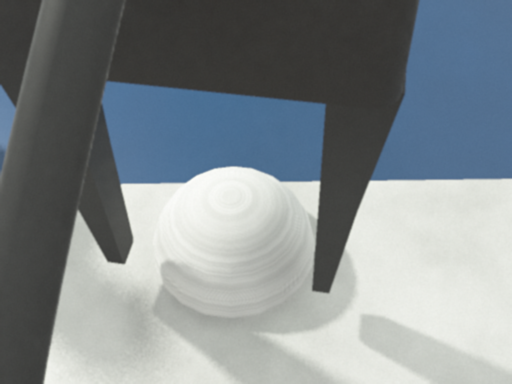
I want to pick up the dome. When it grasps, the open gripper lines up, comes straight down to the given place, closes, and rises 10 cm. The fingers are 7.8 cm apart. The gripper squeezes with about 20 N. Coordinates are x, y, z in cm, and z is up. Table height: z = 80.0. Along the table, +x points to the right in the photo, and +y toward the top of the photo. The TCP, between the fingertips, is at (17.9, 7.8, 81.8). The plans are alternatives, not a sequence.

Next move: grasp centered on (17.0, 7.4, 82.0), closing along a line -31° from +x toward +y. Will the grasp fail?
Yes.

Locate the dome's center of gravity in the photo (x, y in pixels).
(232, 228)

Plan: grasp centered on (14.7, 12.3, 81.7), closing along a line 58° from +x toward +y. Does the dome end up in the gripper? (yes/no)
no
